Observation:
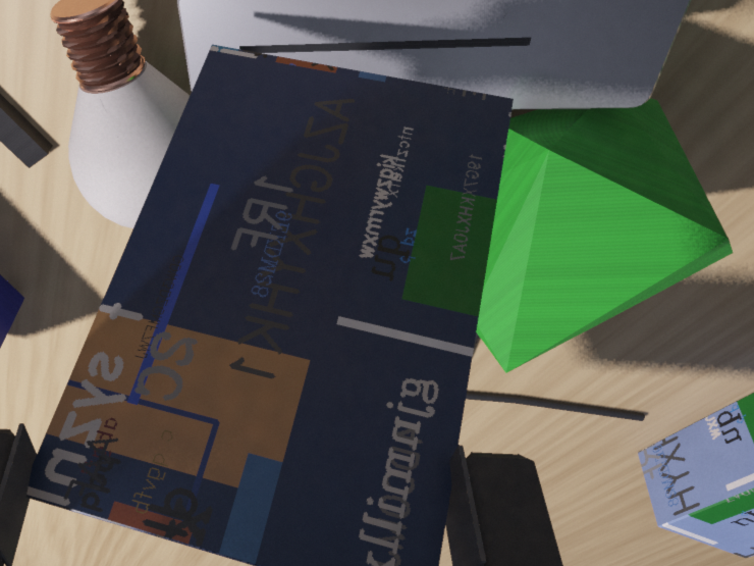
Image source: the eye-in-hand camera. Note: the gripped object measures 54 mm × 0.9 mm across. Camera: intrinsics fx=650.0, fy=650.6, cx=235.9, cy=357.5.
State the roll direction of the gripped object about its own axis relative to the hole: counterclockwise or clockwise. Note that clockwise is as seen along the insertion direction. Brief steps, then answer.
Across its leading end, its midline runs from [219, 46] to [504, 98]
Matched to the hole, that would run from [221, 60] to [509, 83]
So it's rolled about 7° clockwise
=> Clockwise

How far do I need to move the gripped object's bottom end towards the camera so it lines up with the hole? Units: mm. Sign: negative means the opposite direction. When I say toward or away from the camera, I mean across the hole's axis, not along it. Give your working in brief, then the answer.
Leading end at [357, 71], hole at [379, 45]
Gap along the axis ≈ 13.9 mm
Pushed straight in, it lands at [359, 35]
Its miss has a component of 11.5 px closer to the camera
Scale that way ≈ 5.27 px/mm
Offset = 11.5 / 5.27 = 2.2 mm
=> -2.2

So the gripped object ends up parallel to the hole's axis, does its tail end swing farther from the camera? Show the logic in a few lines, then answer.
Leading end at [357, 71]
50 mm back along its center line: [286, 311]
If it were straight, that would be at [346, 263]
The difference has a component of 59.4 px farther from the camera
At about 5.17 px/mm, that's 59.4 / 5.17 = 11.5 mm
Its tail end leans asin(11.5 / 50) = 13° that way, so its leading end points closer to the camera
=> No

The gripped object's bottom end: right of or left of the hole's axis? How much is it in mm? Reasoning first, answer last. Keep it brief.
Leading end at [357, 71], hole at [379, 45]
Gap along the axis ≈ 13.9 mm
Pushed straight in, it lands at [359, 35]
Its miss has a component of 20.7 px left
Scale that way ≈ 5.33 px/mm
Offset = 20.7 / 5.33 = 3.9 mm
=> 3.9 mm left
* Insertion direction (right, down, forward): [0.15, -0.77, 0.62]
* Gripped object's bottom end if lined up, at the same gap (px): [379, 82]
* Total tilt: 17°
